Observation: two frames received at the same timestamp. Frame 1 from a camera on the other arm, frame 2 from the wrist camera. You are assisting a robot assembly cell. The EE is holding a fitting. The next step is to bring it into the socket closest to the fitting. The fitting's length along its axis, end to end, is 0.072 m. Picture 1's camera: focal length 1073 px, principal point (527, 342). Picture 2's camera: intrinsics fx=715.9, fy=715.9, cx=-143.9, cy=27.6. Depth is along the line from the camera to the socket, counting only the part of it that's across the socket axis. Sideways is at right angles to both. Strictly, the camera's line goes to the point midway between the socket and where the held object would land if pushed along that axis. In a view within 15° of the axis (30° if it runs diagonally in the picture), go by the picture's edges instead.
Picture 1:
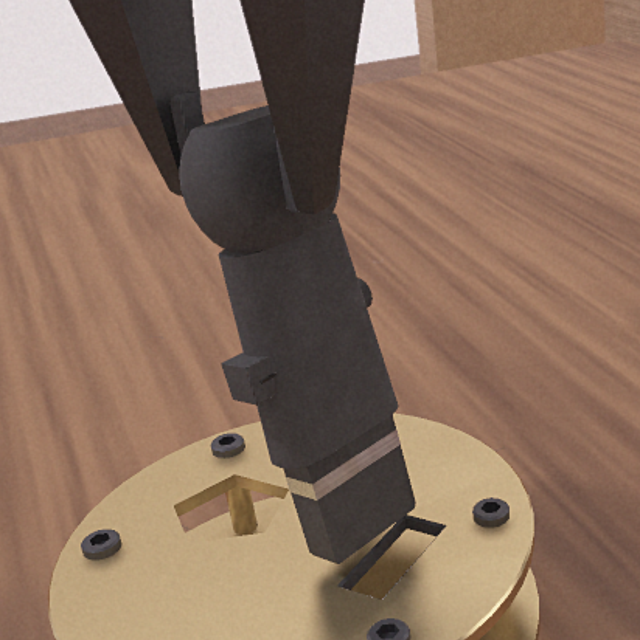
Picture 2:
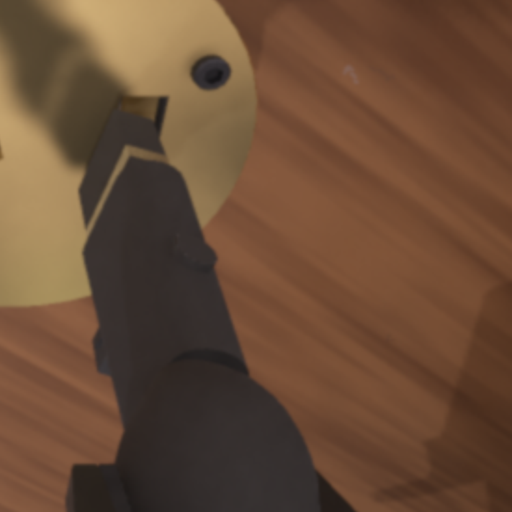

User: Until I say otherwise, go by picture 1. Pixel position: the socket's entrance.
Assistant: (393, 554)

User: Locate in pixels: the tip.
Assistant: (365, 531)

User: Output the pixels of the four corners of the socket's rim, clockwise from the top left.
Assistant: (405, 515), (443, 526), (381, 597), (340, 585)

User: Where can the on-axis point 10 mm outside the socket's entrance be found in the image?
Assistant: (387, 507)

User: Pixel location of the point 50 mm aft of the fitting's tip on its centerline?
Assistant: (286, 259)

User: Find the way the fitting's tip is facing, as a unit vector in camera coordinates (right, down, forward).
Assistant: [0.19, 0.91, 0.37]

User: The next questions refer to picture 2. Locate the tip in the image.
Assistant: (112, 153)

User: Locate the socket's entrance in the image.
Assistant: (135, 143)

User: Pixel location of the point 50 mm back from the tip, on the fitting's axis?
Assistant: (177, 381)

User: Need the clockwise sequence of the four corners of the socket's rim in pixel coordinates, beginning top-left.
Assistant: (123, 97), (166, 97), (147, 185), (106, 185)

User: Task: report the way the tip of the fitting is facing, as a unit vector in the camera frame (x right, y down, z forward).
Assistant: [0.16, -0.41, 0.90]

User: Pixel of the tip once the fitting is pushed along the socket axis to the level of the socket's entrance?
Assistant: (107, 143)

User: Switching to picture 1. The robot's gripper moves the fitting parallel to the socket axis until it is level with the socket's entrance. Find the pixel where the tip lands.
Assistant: (367, 547)

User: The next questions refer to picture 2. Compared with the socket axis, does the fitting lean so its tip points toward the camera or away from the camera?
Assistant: away

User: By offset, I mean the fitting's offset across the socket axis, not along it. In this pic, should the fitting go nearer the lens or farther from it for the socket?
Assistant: Farther

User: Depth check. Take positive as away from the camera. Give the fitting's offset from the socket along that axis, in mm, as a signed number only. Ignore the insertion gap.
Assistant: -3

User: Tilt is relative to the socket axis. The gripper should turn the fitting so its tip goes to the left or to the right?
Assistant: So the tip goes to the left.

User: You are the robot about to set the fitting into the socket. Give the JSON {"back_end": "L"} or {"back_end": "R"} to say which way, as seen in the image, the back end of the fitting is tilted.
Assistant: {"back_end": "L"}

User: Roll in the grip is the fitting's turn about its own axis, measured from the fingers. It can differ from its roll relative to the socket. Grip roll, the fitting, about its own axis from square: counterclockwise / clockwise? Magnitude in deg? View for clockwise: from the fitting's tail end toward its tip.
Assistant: clockwise, 12.4°

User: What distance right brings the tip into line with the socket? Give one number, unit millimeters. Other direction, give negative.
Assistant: 5

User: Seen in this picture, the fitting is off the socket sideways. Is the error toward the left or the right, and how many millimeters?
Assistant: Toward the left, 5 mm

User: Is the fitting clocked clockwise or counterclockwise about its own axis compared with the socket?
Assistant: clockwise

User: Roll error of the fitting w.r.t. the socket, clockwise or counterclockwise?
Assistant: clockwise
